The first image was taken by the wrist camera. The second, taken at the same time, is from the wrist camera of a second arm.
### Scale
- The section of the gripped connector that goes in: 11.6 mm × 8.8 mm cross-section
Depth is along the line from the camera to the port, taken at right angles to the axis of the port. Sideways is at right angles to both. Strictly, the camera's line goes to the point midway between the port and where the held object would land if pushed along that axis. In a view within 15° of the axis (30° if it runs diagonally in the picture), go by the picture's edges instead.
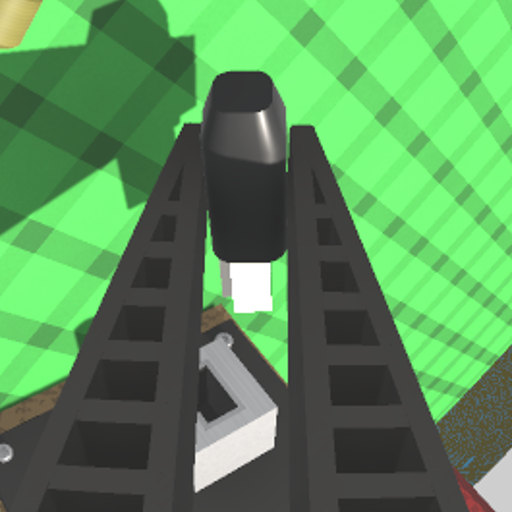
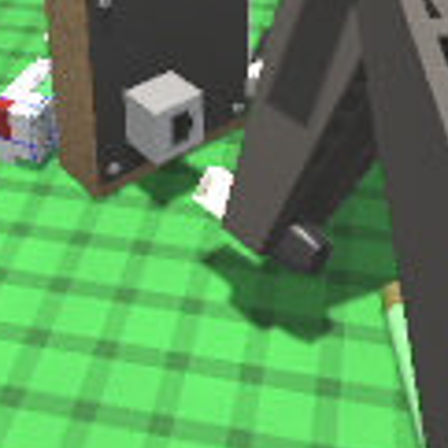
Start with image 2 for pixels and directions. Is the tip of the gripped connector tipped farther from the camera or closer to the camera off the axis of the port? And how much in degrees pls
Closer, 2°

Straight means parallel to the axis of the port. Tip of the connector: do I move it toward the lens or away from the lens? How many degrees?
Away from the lens, 2°

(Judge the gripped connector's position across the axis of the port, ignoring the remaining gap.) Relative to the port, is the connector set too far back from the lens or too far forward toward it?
Too far forward toward the lens, 6.6 mm.

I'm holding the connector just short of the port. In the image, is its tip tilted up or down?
Down

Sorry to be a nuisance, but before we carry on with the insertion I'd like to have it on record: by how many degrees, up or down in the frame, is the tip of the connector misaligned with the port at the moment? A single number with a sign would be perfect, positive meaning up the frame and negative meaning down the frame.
-3°

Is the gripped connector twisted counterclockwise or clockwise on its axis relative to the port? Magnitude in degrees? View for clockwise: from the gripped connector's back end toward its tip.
Clockwise, 35°

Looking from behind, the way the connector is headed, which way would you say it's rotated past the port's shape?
Clockwise.

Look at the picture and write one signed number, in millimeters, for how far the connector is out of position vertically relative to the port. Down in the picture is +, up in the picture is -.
+8.8 mm
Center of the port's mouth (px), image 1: (207, 393)
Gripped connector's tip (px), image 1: (253, 286)
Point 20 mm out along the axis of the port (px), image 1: (204, 337)
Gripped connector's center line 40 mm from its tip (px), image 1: (243, 123)
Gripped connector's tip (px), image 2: (206, 182)
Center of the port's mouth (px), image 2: (179, 128)
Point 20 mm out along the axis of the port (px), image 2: (217, 156)
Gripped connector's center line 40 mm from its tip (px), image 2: (303, 248)
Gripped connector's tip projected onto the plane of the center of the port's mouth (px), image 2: (154, 142)
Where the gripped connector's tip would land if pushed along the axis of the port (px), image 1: (250, 368)
